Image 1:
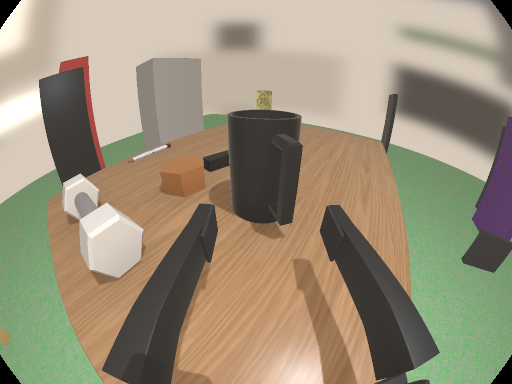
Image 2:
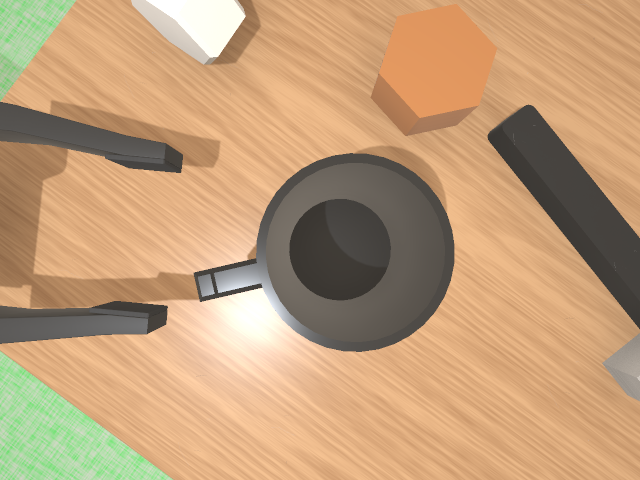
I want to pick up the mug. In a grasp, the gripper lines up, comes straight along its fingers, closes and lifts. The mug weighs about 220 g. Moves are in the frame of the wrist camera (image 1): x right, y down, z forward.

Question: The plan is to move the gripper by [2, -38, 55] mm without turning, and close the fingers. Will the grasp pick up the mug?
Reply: Yes
